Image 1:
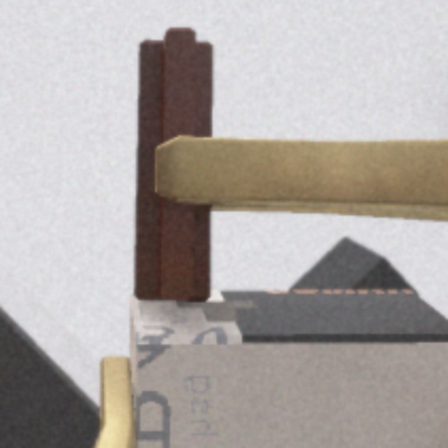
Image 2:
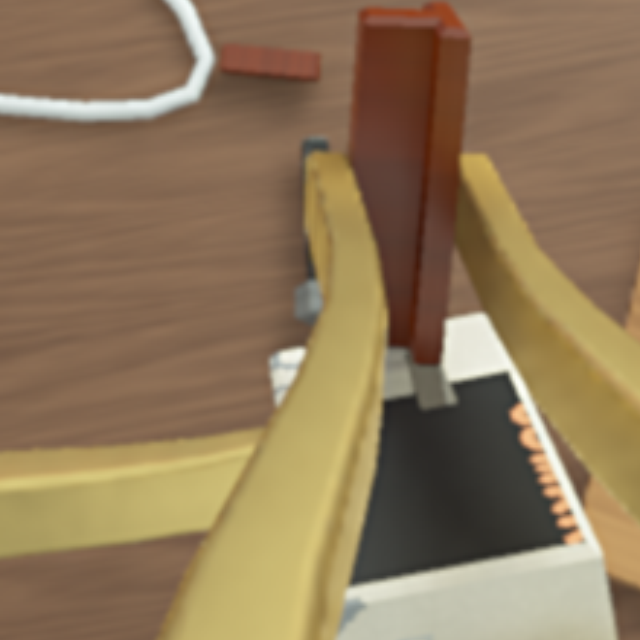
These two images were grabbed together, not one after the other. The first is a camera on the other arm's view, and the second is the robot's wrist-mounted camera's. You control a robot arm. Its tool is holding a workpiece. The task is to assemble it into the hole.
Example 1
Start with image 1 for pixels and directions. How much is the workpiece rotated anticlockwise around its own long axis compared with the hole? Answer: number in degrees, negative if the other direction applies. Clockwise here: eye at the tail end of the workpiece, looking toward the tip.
0.0
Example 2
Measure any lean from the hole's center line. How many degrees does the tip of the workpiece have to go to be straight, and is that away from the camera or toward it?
14.0°, away from the camera
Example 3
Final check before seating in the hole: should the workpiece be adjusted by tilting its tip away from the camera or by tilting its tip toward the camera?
It should be adjusted by tilting its tip 14.0° away from the camera.
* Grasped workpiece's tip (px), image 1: (173, 301)
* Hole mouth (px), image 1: (219, 311)
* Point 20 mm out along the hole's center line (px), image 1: (222, 116)
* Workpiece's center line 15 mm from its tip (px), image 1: (175, 155)
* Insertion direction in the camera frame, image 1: [0.00, 1.00, 0.08]
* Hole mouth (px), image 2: (394, 384)
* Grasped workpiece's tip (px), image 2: (385, 342)
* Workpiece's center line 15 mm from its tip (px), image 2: (399, 168)
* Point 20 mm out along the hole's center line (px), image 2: (350, 145)
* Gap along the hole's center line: 1 mm
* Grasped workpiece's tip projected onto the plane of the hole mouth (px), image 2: (387, 353)
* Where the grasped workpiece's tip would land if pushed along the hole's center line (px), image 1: (173, 311)
